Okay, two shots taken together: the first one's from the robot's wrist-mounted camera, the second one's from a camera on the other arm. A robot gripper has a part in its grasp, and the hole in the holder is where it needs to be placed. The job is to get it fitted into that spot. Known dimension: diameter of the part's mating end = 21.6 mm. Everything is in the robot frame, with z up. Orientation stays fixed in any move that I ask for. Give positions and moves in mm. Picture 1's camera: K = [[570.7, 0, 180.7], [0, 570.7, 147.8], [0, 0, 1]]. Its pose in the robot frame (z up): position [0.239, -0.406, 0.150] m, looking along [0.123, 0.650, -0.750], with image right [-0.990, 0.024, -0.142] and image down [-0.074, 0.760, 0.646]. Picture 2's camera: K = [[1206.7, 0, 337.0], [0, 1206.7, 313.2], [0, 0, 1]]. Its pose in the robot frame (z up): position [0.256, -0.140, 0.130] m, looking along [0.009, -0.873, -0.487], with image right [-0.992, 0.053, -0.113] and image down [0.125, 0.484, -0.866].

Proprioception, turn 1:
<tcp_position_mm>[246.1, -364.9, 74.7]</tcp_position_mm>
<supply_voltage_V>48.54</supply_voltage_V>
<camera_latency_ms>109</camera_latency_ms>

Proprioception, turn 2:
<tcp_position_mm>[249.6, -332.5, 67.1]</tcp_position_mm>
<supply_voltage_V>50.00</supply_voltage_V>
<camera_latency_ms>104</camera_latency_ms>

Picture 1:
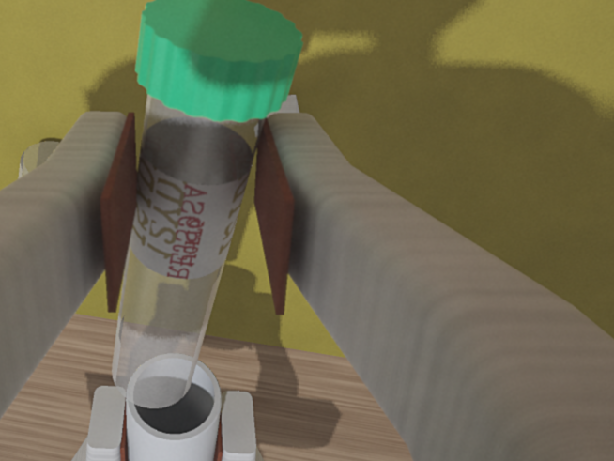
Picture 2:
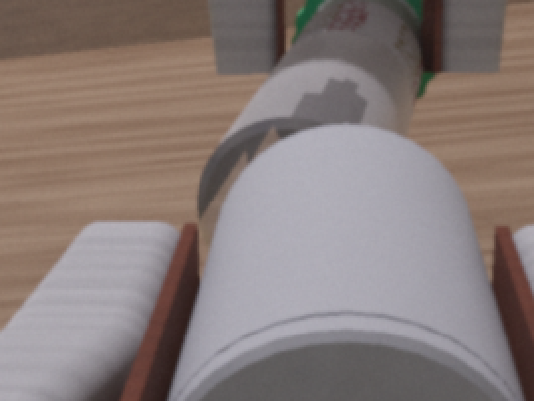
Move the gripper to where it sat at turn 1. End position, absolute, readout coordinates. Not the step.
[246.1, -364.9, 74.7]
